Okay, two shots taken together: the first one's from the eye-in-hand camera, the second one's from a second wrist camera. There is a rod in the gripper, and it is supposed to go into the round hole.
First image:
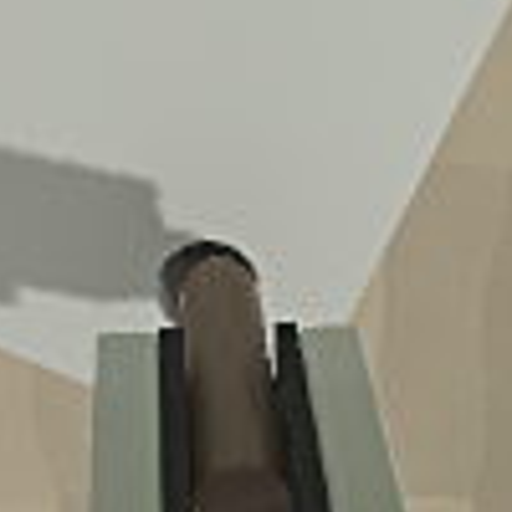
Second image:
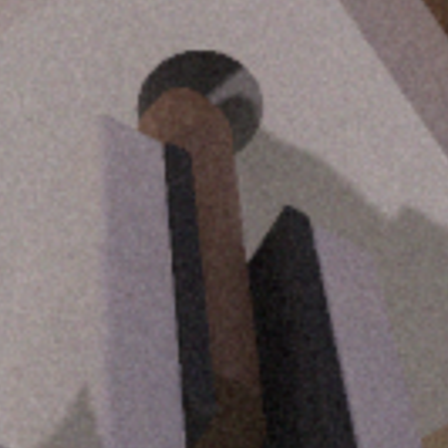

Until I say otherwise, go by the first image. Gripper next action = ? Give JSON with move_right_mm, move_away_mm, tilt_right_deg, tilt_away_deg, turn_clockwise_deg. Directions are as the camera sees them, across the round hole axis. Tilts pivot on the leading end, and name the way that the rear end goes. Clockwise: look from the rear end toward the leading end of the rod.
{"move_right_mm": -1.2, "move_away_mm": 1.3, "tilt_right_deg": 0, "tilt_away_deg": -2, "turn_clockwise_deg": 0}
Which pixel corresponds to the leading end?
(217, 278)
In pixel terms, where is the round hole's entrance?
(207, 289)
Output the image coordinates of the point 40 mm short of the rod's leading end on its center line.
(236, 458)
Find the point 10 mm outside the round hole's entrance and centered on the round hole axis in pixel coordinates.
(211, 325)
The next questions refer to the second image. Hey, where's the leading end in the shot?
(181, 115)
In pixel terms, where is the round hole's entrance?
(200, 107)
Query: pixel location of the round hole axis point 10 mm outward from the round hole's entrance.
(202, 162)
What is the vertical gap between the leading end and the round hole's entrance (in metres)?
0.0002 m
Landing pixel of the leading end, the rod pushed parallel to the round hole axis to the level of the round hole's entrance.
(181, 113)
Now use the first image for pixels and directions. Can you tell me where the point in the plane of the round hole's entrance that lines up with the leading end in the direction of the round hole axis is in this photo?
(217, 277)
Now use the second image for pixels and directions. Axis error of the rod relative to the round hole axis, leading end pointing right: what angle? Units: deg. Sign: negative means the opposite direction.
-1.1
